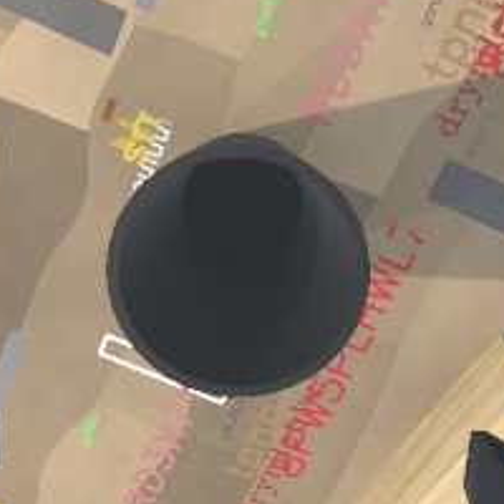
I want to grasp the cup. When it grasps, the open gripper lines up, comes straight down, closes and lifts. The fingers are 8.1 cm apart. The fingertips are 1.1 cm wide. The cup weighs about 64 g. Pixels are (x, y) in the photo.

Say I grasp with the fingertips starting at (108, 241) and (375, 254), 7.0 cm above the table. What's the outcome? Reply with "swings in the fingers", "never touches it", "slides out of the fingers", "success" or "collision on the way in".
success
